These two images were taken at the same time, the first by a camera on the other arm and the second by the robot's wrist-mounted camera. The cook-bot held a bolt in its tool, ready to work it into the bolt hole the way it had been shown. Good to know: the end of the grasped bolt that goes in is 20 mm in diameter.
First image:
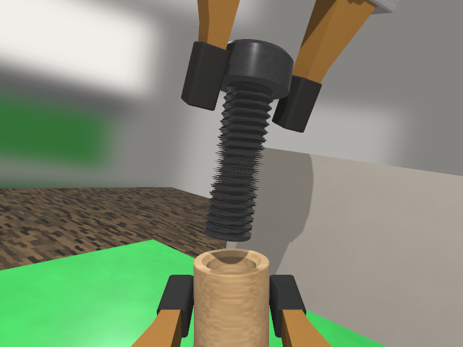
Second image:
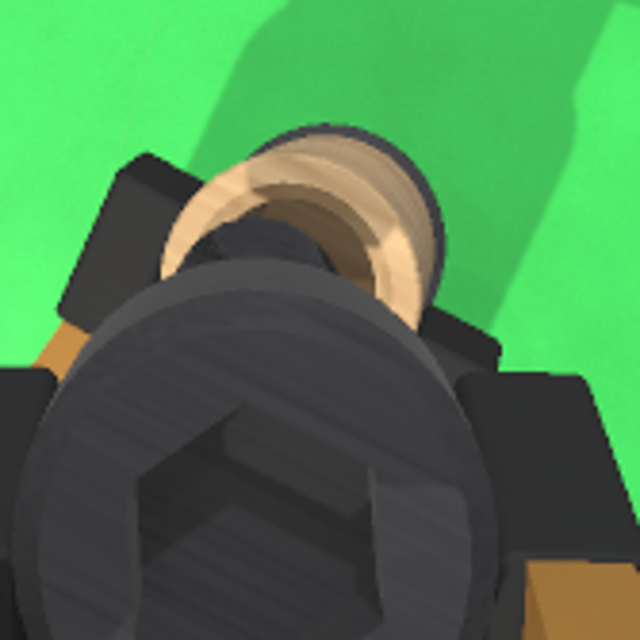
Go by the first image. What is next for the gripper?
Tilt the bolt's rear end 9 deg left, pivoting on its leading end. Shift the bolt 1.8 mm right and 1.0 mm away from the camera. Then push it straight in.
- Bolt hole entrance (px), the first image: (231, 260)
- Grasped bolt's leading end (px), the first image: (226, 235)
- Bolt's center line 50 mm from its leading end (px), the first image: (246, 112)
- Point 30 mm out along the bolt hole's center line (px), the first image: (231, 187)
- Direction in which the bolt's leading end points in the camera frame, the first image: [-0.16, 0.99, 0.02]
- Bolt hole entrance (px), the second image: (288, 289)
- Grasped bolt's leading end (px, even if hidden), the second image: (256, 305)
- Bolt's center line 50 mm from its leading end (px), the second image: (255, 442)
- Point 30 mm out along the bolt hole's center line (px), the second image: (247, 336)
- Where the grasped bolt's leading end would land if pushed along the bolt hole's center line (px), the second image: (270, 290)
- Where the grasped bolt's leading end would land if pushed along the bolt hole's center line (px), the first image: (226, 261)
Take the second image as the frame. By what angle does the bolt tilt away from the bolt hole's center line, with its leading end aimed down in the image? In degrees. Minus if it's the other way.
-3
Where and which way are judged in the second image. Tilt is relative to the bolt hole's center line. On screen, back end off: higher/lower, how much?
Lower, 3°
